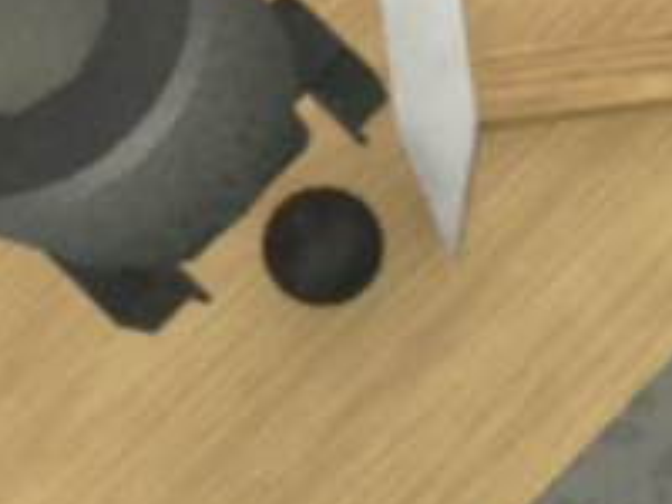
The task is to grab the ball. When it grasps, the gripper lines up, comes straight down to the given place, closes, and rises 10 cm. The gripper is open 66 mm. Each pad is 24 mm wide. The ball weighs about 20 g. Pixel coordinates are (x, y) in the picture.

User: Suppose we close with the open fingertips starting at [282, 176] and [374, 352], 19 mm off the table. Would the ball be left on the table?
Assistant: No
